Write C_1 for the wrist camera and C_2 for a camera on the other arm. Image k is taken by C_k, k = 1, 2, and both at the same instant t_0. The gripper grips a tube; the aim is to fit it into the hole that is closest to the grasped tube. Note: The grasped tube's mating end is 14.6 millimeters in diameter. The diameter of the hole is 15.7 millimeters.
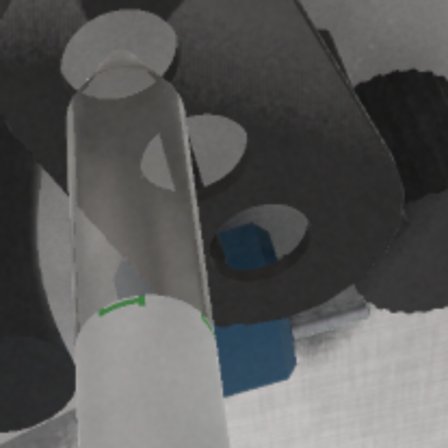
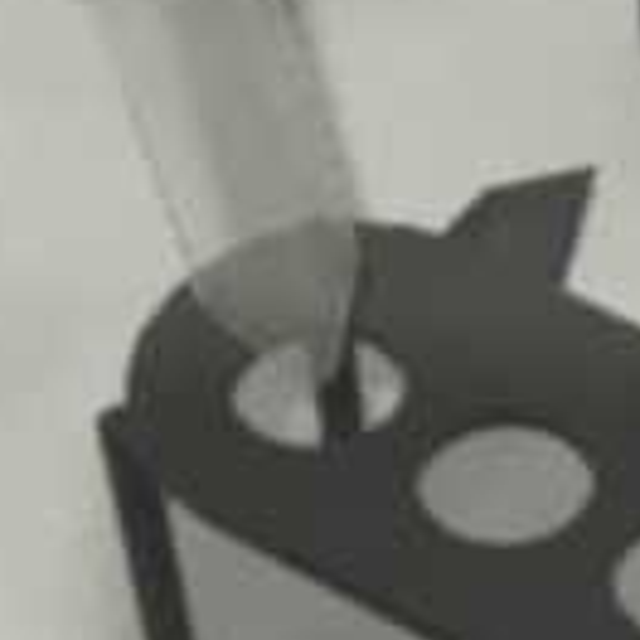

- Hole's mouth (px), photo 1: [120, 62]
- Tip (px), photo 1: [120, 61]
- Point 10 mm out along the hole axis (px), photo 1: [134, 112]
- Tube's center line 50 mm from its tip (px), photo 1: [143, 322]
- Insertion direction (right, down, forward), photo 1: [-0.15, -0.81, 0.57]
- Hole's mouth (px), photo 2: [318, 380]
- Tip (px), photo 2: [314, 374]
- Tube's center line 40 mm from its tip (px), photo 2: [191, 27]
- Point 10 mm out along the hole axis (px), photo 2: [307, 304]
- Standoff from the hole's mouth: 0.4 mm
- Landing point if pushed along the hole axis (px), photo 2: [314, 377]
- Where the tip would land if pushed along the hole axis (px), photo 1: [119, 59]
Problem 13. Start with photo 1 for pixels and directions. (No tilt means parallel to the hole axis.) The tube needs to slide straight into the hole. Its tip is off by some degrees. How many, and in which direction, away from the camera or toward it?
7.3 degrees, away from the camera.
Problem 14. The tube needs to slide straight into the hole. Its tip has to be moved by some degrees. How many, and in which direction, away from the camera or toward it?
7.3 degrees, toward the camera.
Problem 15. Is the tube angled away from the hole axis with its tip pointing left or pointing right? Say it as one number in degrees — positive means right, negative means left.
5.6
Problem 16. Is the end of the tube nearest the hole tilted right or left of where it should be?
right
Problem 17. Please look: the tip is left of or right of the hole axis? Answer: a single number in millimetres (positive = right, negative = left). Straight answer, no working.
0.0
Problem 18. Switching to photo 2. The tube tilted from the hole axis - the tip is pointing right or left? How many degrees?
Right, 8.5 degrees
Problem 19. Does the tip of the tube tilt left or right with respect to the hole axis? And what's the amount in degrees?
Right, 8.5 degrees
